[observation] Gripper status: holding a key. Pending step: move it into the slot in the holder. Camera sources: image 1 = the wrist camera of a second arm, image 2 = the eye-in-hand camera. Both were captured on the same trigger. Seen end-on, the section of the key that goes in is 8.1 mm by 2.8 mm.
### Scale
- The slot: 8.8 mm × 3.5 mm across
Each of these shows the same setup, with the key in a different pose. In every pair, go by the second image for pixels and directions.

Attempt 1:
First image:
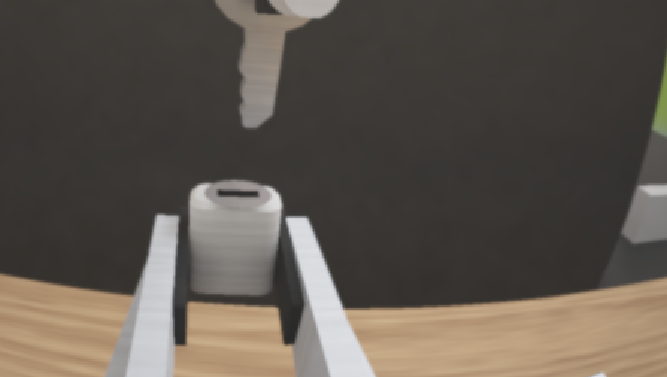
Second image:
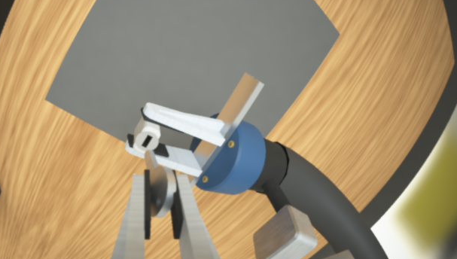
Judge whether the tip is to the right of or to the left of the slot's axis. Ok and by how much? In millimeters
0.1 mm right

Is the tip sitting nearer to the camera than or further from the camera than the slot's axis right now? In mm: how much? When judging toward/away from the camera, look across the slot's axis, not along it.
1.5 mm nearer

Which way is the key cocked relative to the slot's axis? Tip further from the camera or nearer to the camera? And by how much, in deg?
1° nearer
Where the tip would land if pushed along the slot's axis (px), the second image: (147, 139)

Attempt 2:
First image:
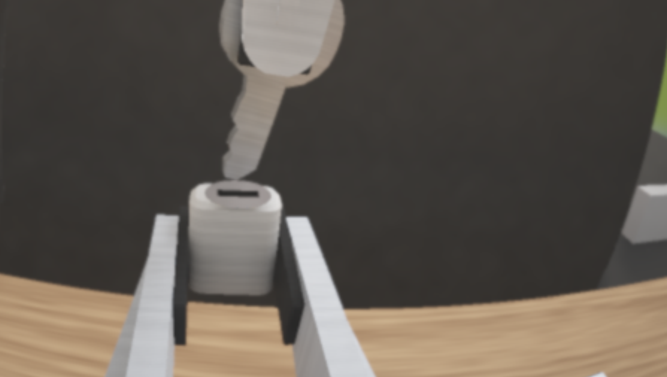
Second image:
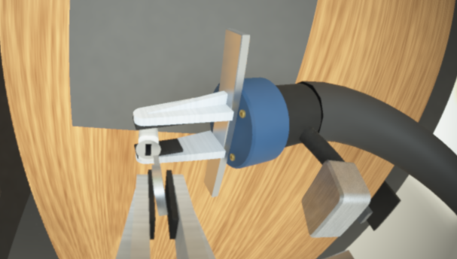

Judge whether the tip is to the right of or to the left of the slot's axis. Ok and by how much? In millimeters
4.5 mm right

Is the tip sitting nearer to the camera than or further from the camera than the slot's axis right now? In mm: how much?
2.3 mm further

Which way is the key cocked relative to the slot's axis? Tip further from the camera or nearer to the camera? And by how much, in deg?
15° further
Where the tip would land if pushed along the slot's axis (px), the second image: (156, 152)

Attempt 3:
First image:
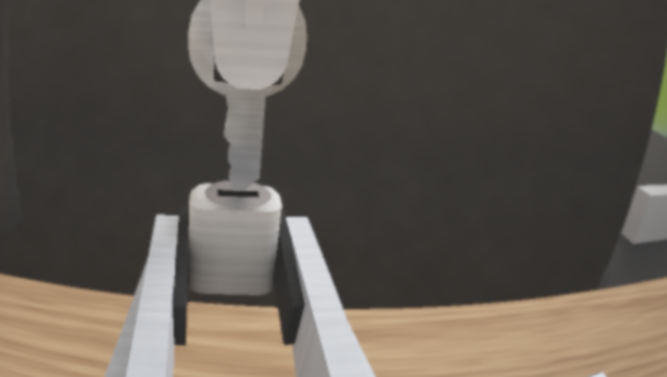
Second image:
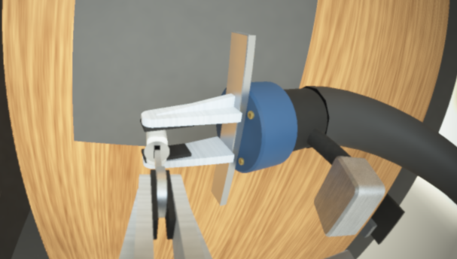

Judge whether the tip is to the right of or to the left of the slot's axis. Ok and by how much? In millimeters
0.0 mm

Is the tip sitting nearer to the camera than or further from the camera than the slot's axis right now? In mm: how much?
0.0 mm

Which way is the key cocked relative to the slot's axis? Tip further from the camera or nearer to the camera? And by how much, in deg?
0°
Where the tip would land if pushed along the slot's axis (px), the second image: (156, 152)

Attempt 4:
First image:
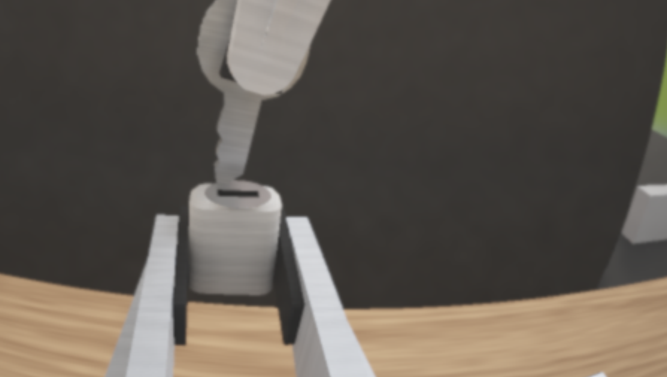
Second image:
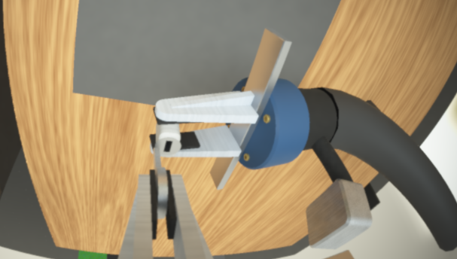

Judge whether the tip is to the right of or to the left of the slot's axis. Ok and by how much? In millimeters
6.6 mm left

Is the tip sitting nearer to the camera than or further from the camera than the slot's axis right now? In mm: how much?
2.3 mm further

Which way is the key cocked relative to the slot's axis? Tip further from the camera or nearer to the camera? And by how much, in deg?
9° further
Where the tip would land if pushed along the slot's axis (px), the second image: (155, 149)

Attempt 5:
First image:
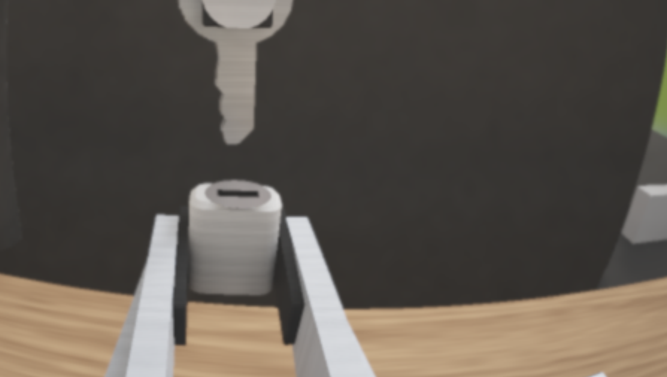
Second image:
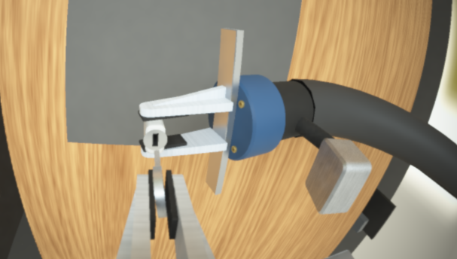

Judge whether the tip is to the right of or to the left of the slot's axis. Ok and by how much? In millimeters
0.5 mm left

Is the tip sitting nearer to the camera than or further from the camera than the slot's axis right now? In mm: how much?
1.9 mm further

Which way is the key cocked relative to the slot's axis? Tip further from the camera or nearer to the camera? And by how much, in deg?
1° nearer
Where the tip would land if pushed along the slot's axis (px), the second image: (155, 142)
